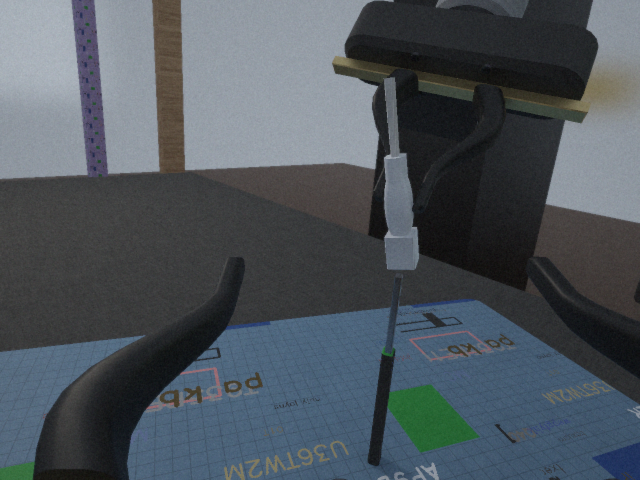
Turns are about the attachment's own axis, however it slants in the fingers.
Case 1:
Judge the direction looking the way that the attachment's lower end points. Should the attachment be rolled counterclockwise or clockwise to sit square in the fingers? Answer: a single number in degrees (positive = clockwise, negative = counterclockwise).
7.1
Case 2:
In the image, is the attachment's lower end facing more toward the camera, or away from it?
Away
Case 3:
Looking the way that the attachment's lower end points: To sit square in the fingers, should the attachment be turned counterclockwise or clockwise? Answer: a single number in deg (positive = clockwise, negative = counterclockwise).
7.1
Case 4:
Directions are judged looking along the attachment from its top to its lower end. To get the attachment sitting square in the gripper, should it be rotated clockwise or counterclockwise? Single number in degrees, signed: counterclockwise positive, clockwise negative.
-7.1
